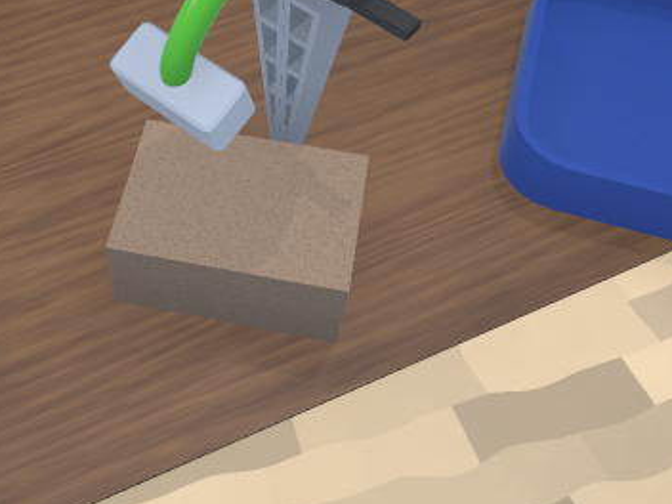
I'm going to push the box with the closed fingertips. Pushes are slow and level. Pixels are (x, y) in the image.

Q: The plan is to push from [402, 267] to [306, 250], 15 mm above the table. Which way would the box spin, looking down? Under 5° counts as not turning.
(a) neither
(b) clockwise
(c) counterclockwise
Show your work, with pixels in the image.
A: In the image, it goes mostly left.
The center of mass is at [240, 229]. Projected to the push's height, it's at [239, 240].
The push's line passes through the center of mass.
Pushing left, through the center of mass, slides it with almost no turn.
Answer: a
